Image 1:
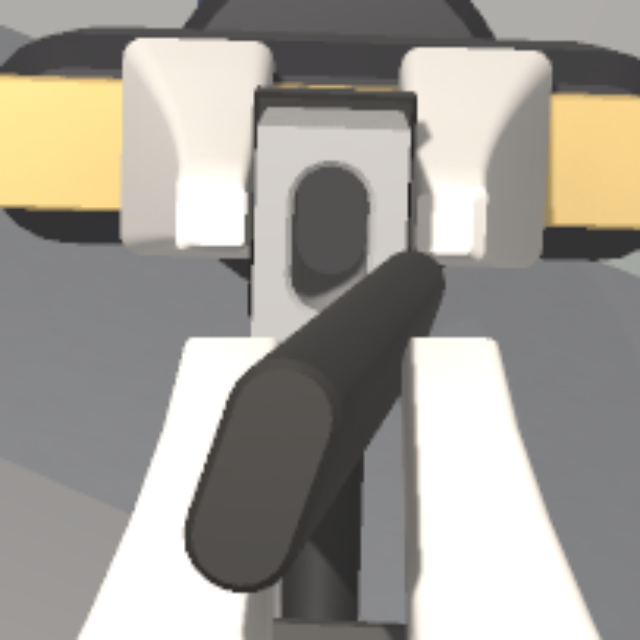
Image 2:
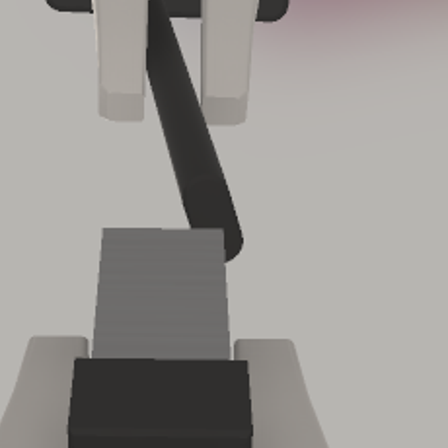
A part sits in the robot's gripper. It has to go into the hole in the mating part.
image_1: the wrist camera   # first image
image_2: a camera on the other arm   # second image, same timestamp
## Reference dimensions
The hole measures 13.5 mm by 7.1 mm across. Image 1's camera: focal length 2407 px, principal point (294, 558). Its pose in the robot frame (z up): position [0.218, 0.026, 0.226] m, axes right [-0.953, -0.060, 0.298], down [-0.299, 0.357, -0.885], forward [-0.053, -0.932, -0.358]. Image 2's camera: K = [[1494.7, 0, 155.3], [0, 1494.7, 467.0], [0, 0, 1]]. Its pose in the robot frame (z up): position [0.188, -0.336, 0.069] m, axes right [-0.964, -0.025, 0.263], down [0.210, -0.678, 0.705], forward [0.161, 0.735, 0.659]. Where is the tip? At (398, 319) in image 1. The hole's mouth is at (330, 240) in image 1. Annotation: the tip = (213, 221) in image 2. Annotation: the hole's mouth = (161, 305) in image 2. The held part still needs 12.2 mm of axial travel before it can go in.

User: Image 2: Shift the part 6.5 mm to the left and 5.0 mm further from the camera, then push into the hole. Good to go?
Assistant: Not yet. Swing the part's rear end 6° to the right and 3° nearer to the camera, pivoting on its tip. Roll it 18° anticlockwise, as seen from its rear end. Then make that move, and push it straight in.
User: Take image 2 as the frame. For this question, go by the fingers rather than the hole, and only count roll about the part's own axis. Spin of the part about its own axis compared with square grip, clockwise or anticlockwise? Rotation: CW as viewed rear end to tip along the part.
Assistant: clockwise
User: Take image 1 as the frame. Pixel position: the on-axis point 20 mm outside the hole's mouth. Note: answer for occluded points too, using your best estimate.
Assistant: (328, 266)
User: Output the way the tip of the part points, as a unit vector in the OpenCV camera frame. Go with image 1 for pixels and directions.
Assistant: [0.12, -0.18, 0.98]
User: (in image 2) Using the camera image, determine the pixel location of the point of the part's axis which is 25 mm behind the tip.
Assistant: (191, 149)
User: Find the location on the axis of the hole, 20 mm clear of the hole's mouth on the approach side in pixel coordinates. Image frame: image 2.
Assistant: (162, 230)
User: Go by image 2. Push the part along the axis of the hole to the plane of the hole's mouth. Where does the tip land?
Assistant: (215, 267)
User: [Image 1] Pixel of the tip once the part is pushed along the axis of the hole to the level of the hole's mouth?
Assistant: (395, 300)
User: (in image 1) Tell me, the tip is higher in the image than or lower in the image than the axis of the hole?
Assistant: lower
